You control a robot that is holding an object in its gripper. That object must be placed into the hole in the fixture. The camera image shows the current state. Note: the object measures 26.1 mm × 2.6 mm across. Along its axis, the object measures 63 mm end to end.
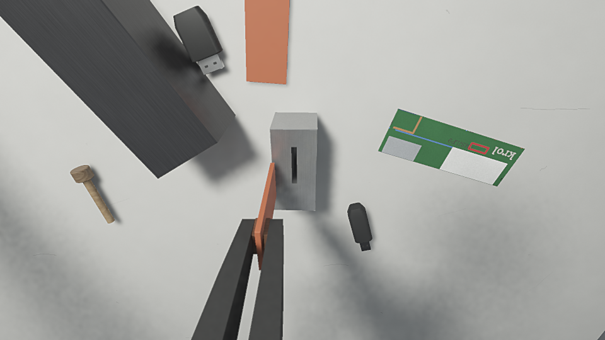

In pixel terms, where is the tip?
[273, 179]
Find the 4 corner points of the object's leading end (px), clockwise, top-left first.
[270, 162], [274, 162], [276, 195], [272, 195]
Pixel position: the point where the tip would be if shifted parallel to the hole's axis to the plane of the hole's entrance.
[273, 178]
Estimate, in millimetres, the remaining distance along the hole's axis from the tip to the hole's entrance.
2.1 mm
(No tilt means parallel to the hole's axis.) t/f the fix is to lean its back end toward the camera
true
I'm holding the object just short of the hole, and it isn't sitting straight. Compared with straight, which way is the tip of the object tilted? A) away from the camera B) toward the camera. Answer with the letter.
B
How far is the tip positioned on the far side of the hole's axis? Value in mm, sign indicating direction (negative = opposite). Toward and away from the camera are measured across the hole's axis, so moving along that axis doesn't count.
11.8
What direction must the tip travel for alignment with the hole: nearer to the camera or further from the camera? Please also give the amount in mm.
Nearer, 11.8 mm
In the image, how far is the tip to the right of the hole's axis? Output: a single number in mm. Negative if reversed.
-11.8
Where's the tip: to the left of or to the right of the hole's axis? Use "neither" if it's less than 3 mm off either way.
Left
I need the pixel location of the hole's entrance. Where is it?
[294, 165]
